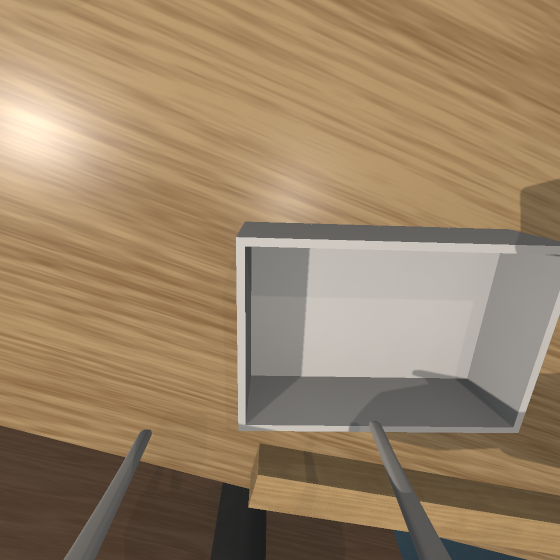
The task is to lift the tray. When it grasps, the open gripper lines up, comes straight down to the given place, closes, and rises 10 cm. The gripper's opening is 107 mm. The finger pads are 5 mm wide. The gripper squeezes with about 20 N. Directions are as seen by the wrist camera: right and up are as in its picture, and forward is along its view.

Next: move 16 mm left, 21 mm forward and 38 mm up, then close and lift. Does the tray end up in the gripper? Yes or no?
Yes
